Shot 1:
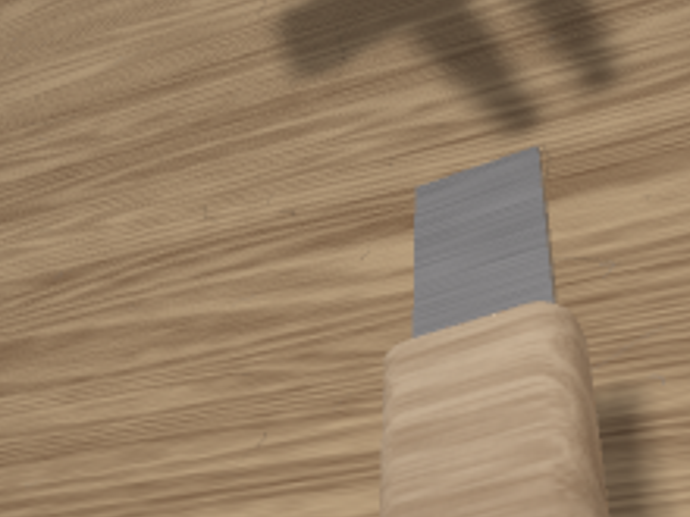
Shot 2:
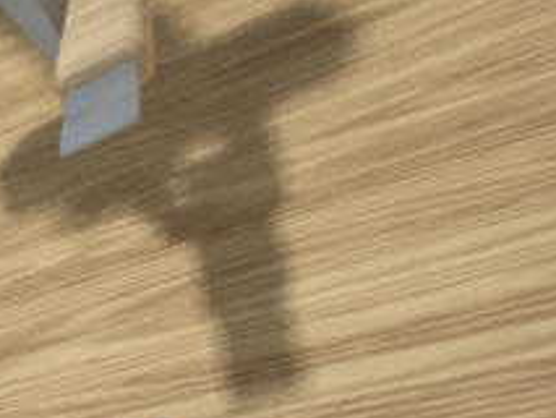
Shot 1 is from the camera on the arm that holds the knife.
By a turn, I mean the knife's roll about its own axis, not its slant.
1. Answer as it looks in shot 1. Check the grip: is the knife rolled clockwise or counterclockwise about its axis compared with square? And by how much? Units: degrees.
counterclockwise, 21.0°
